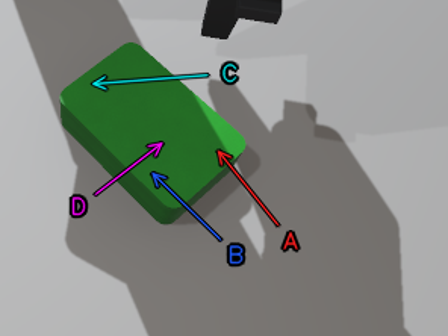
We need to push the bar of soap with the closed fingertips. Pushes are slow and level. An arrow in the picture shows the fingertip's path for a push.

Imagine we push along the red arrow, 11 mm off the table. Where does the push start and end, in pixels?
From [278, 225] to [218, 151]

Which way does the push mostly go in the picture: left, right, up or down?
up

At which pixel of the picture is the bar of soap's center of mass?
[147, 131]

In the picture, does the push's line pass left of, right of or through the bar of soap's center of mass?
Right of it

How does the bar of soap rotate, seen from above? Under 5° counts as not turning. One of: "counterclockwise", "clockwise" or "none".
counterclockwise
